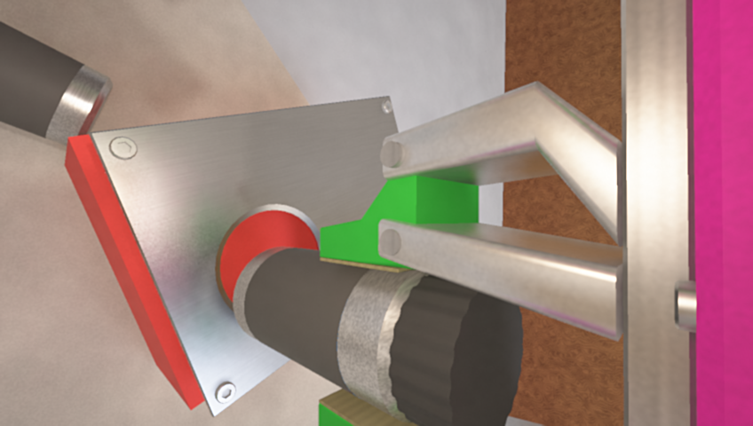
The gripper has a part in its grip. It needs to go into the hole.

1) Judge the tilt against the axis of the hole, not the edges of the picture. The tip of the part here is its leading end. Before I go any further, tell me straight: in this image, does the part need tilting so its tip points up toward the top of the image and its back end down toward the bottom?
No
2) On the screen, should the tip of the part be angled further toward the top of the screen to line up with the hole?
No
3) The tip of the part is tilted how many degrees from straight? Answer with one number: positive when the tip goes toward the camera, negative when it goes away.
+2°
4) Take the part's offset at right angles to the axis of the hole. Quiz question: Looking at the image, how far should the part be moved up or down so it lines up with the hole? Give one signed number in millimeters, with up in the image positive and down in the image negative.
+9.9 mm
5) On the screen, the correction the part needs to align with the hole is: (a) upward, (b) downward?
(a) upward
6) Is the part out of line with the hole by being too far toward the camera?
Yes
